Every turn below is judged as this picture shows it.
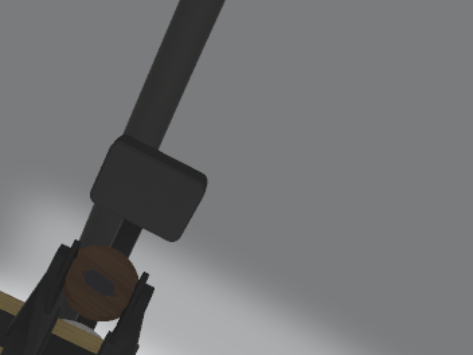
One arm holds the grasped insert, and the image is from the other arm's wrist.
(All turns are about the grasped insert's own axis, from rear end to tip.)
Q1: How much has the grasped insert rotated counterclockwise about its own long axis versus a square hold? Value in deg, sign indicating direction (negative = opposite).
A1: -11

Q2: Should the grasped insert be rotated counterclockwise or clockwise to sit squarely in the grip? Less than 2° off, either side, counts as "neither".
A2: counterclockwise
